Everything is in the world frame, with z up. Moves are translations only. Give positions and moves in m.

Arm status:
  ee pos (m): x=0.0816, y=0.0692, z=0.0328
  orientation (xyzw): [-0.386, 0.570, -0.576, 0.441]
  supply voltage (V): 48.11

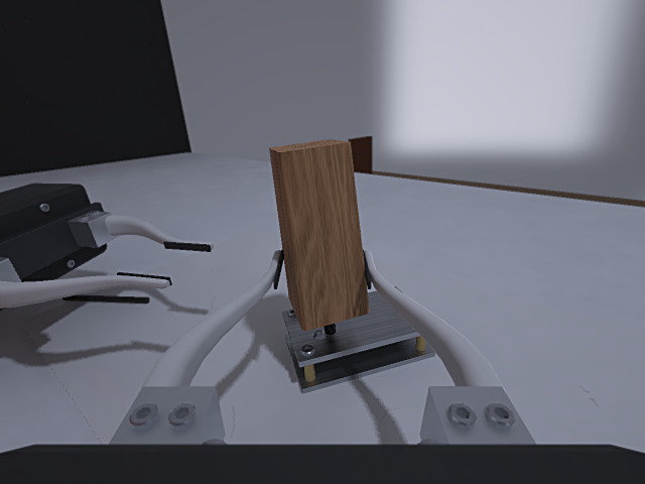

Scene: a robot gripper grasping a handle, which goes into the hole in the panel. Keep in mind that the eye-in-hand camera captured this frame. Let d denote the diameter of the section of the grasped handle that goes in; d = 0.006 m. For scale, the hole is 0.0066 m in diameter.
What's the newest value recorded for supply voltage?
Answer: 48.11 V
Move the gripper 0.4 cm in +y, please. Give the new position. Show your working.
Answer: Now at x=0.0816, y=0.0692, z=0.0328
Move by x=0.0000, y=0.0040, z=0.0000
x: 0.0816 + 0.0000 = 0.0816
y: 0.0692 + 0.0040 = 0.0732
z: 0.0328 + 0.0000 = 0.0328
So: x=0.0816, y=0.0732, z=0.0328
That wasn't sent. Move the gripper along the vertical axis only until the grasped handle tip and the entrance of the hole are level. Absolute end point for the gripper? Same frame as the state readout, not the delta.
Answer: x=0.0816, y=0.0692, z=0.0307
